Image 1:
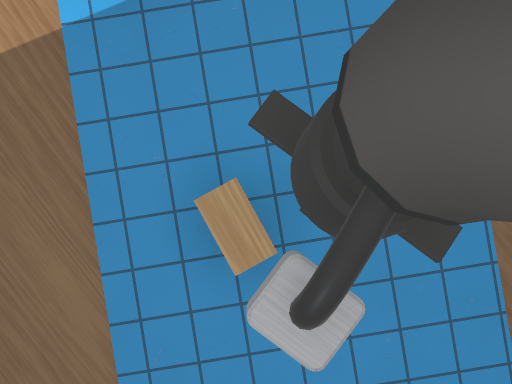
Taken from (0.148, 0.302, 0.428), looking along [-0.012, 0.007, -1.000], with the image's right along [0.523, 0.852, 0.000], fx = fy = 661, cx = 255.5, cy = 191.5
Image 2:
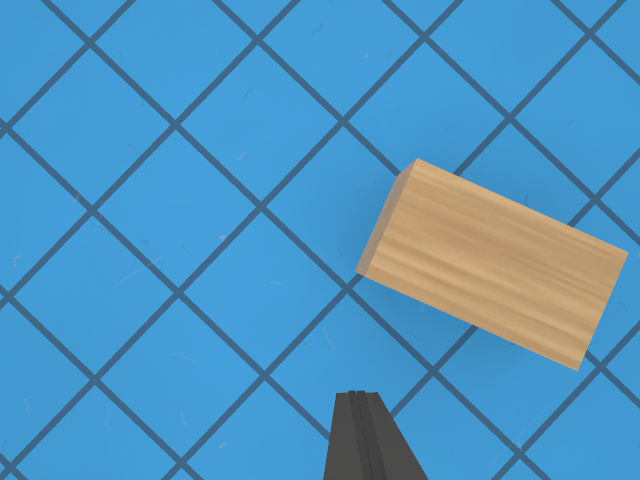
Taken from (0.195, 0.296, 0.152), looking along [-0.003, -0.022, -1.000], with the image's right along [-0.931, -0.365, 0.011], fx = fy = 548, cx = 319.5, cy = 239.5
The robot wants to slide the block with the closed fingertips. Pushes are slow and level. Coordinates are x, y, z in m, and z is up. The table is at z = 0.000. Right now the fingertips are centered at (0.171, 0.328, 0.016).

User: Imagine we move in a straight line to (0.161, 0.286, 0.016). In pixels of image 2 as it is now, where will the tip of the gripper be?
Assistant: (452, 263)

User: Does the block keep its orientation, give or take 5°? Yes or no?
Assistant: No

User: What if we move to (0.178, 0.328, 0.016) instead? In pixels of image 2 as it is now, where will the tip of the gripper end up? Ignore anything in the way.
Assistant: (327, 396)

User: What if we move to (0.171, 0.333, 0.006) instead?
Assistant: (347, 414)

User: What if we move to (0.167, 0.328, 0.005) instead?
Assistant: (365, 401)

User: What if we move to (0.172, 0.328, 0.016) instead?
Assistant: (349, 405)
